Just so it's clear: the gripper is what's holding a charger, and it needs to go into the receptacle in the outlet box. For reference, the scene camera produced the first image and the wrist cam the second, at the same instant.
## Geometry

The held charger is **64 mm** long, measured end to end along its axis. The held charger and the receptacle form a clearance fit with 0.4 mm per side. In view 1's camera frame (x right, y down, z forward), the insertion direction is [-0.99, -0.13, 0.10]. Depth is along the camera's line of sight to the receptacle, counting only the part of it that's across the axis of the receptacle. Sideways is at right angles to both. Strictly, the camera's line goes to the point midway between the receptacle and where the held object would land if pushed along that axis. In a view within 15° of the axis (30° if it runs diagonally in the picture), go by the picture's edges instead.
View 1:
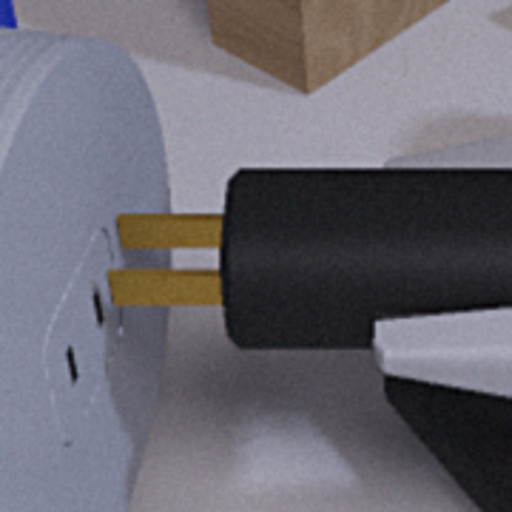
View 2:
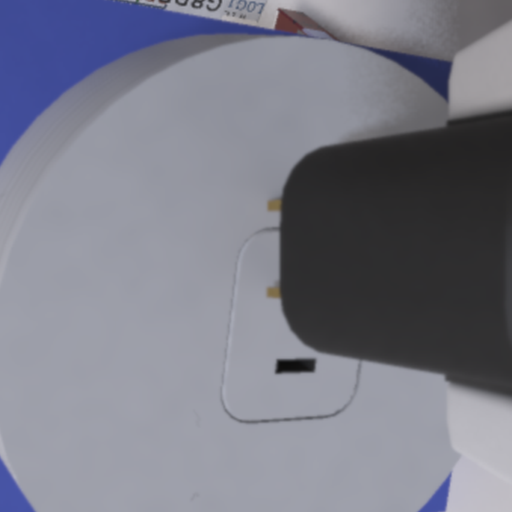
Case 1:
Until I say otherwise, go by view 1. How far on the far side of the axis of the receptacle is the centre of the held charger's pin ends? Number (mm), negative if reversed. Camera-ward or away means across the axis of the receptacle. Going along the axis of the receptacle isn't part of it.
4.9
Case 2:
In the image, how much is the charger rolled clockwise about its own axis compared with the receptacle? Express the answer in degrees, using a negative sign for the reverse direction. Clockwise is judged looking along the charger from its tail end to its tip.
-2
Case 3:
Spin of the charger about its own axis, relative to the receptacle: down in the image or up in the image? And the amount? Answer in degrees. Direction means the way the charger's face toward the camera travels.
2° down
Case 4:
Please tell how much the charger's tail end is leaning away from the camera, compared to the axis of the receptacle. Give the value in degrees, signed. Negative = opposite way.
8
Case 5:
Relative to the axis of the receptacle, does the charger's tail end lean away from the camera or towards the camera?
Away
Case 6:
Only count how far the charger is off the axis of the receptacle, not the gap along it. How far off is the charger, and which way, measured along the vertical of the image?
12.5 mm toward the top
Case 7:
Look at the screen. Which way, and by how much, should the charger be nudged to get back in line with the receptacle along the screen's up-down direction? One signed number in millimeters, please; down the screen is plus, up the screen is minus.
+12.5 mm
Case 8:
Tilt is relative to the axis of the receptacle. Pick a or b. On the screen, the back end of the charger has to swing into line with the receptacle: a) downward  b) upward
a
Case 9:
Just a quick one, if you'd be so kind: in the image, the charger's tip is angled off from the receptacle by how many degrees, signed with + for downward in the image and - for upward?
+8°
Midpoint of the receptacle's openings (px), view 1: (85, 336)
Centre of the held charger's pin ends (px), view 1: (114, 259)
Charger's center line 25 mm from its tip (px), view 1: (274, 258)
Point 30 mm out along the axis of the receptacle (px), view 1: (274, 361)
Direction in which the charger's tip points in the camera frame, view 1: [-1.00, 0.01, -0.03]
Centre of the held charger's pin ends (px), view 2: (284, 249)
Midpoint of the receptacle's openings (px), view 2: (301, 326)
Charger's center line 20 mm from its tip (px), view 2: (357, 249)
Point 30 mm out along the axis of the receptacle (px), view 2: (410, 385)
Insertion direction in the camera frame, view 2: [-0.55, -0.19, 0.82]
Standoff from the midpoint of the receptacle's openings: 1.5 mm
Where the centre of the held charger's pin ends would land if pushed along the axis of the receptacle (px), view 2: (280, 247)
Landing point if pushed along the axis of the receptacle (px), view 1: (105, 257)
